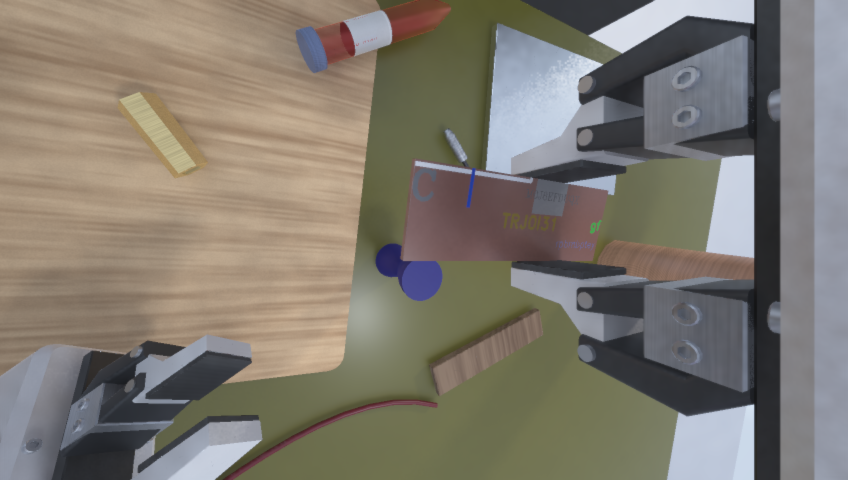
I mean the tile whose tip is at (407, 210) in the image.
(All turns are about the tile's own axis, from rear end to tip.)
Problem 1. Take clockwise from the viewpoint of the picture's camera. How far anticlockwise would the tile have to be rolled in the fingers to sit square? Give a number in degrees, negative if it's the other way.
11
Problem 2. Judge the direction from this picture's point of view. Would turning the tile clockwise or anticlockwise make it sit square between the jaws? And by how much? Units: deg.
anticlockwise, 11 degrees
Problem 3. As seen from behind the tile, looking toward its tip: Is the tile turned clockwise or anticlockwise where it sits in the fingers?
anticlockwise
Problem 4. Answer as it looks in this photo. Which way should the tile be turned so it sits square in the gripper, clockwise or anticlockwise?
anticlockwise
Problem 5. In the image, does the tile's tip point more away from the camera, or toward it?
toward
